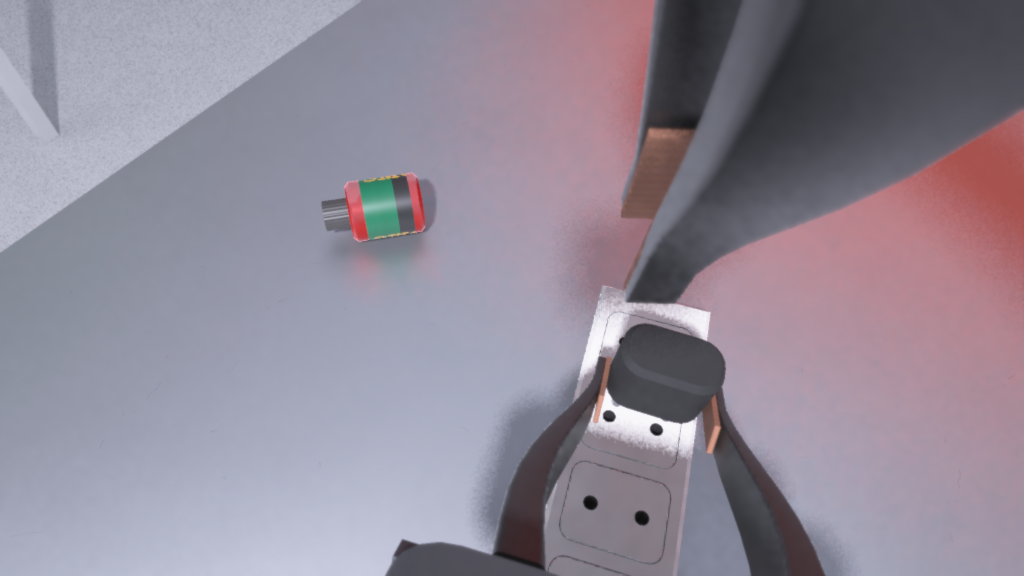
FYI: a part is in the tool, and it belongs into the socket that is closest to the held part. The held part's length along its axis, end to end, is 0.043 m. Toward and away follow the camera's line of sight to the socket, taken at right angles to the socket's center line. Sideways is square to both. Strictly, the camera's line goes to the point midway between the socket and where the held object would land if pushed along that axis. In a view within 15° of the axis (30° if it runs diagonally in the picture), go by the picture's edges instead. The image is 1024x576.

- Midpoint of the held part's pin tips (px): [640, 409]
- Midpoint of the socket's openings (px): [632, 422]
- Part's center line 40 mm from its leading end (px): [672, 359]
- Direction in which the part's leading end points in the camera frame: [-0.11, 0.57, 0.81]
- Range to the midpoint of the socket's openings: 27.1 cm
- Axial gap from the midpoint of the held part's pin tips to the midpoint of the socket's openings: 12.5 mm
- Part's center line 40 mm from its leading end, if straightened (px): [665, 357]
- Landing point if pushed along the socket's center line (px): [634, 423]
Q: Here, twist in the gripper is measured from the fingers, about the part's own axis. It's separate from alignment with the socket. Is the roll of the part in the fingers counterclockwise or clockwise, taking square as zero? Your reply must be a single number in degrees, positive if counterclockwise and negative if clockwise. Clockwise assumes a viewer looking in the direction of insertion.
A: 0
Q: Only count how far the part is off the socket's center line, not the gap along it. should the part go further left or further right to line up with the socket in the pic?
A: further left
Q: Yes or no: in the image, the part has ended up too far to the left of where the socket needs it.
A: No
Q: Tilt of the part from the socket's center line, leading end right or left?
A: Left
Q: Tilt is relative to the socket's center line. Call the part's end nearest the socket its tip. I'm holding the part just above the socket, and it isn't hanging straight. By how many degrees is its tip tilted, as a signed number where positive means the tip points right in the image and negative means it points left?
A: -3°
